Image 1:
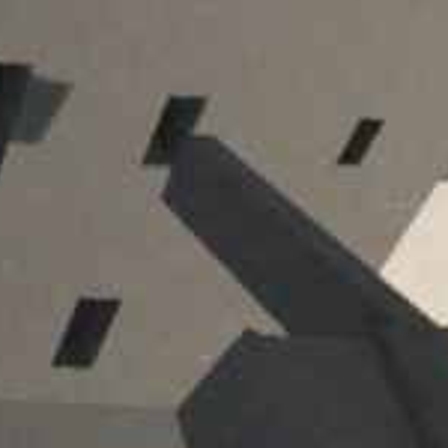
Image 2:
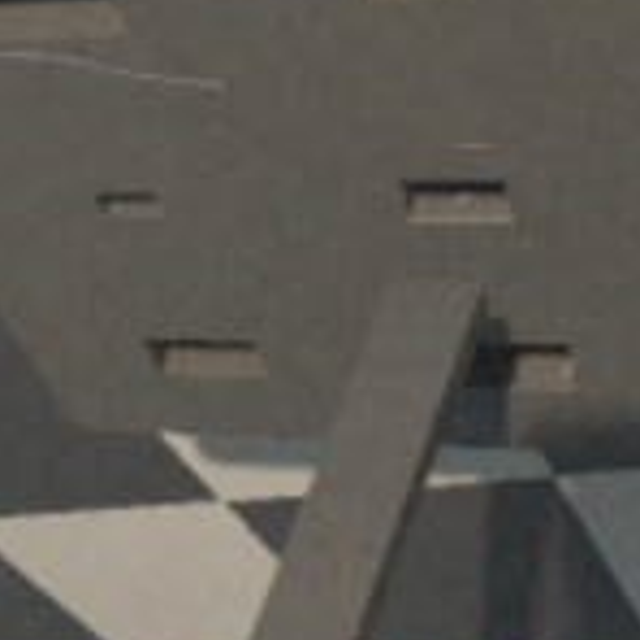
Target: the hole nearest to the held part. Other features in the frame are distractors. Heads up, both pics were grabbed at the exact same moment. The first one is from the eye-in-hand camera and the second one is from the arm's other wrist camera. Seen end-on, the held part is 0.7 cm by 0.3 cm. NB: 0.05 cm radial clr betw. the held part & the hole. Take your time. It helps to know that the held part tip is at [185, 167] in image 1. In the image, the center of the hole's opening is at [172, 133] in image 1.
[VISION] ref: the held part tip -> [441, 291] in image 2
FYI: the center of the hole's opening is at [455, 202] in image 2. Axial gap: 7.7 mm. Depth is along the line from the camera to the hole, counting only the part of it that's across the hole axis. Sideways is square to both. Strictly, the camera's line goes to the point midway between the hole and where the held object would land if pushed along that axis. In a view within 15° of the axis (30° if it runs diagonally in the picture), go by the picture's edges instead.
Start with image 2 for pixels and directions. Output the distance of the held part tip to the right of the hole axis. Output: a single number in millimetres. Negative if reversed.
0
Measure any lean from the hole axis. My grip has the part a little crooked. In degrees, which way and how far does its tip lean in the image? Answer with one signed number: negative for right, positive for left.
-7°
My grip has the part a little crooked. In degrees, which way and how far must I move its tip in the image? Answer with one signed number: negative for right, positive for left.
7°
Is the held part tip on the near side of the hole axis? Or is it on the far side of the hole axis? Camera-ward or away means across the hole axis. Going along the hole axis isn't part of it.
far side
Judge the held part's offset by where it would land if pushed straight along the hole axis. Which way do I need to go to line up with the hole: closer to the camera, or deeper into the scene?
Closer to the camera.
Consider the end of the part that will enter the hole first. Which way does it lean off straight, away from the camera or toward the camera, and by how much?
Toward the camera, 3°
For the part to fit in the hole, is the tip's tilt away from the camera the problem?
No
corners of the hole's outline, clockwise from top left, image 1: [169, 97], [205, 99], [175, 167], [140, 165]
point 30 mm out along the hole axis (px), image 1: [291, 293]
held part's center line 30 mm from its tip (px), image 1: [334, 308]
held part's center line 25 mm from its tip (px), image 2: [332, 580]
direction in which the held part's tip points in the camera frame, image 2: [0.34, -0.84, 0.42]
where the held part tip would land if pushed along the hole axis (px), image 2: [458, 213]
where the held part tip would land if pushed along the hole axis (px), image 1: [160, 132]
